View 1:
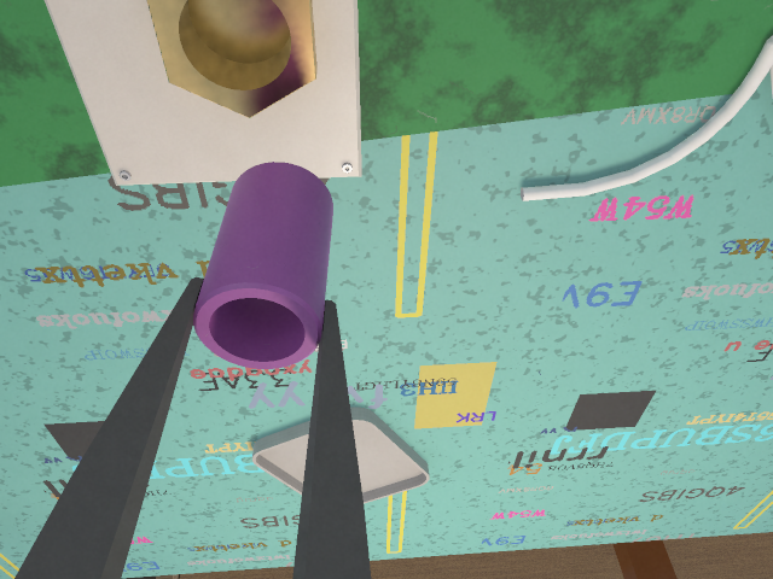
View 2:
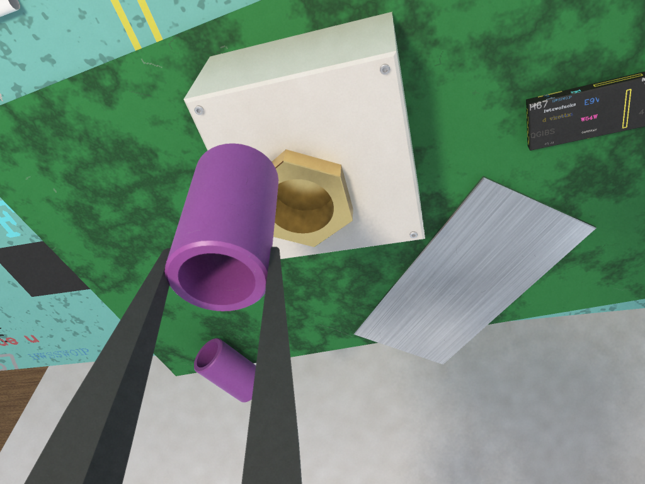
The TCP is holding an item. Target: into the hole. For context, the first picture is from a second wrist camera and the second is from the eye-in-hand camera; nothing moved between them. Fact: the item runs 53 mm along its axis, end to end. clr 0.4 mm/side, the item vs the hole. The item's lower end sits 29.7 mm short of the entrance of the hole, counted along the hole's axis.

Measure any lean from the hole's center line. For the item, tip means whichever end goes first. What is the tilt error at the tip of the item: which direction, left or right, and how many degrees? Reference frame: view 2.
Left, 4.6°
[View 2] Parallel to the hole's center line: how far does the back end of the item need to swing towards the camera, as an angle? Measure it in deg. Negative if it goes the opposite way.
+0.2
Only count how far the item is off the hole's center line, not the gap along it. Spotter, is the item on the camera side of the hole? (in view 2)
Yes
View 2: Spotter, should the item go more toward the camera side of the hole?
No
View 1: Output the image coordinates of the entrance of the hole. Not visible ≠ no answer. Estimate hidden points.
[235, 39]
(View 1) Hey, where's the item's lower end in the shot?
[282, 206]
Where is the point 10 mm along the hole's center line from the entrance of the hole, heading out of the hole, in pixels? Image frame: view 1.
[232, 54]
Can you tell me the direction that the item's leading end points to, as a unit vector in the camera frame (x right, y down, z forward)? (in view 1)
[-0.01, -0.69, 0.72]
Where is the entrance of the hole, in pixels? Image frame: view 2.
[299, 207]
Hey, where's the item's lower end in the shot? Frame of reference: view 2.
[237, 179]
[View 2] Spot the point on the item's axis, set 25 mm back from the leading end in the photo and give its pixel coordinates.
[228, 221]
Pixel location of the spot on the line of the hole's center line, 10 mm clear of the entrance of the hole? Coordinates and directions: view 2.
[297, 220]
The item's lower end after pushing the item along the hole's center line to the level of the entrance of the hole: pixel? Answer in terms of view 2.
[250, 139]
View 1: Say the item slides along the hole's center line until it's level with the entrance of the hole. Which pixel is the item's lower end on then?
[286, 152]
